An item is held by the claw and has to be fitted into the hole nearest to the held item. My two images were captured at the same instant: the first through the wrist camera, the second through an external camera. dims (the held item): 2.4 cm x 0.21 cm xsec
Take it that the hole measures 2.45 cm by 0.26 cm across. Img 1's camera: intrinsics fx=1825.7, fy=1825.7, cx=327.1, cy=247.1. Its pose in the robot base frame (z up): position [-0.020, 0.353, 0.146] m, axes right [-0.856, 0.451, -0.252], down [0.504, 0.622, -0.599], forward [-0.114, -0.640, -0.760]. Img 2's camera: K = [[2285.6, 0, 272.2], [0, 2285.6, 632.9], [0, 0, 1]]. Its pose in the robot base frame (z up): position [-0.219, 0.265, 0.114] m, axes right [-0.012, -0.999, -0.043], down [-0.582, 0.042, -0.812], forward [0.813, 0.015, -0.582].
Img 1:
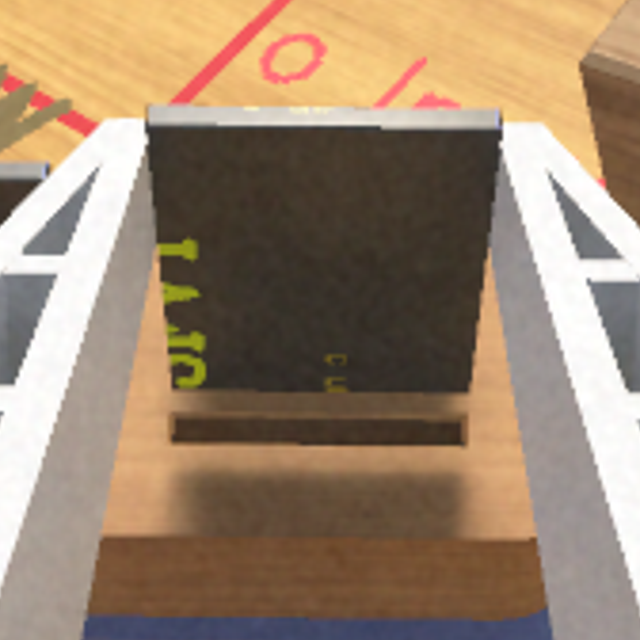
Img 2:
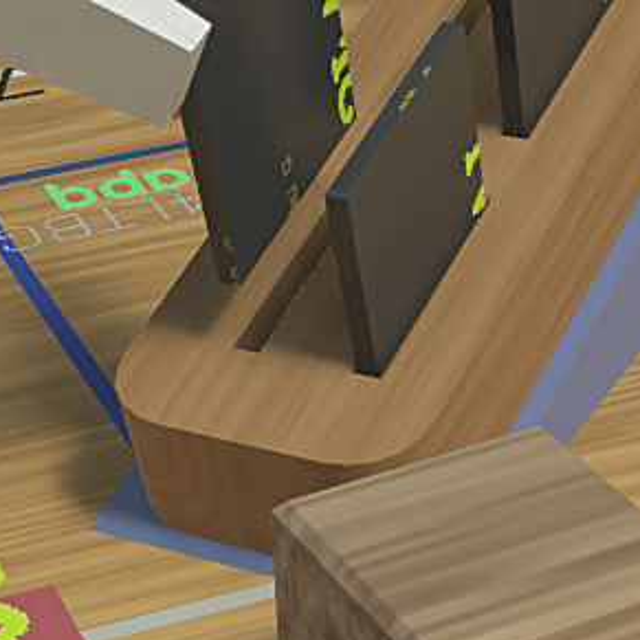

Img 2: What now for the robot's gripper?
It's lined up and straight, so guide it straight in.

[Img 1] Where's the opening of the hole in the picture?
[318, 429]

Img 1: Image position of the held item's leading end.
[321, 382]

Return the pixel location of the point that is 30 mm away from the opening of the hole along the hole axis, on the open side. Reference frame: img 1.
[320, 201]

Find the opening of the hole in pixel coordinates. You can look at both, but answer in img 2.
[304, 258]

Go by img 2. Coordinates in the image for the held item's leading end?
[290, 199]

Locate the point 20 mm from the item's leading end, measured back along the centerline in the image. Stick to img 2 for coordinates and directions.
[252, 8]

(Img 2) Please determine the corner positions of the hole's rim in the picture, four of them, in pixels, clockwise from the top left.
[347, 173], [372, 177], [258, 349], [232, 344]

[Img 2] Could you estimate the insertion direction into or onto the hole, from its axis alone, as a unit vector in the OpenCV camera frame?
[0.16, 0.64, 0.75]

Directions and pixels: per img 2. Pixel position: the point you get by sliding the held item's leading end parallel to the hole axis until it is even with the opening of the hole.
[302, 260]

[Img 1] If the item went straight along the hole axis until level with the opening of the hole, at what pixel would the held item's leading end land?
[320, 429]
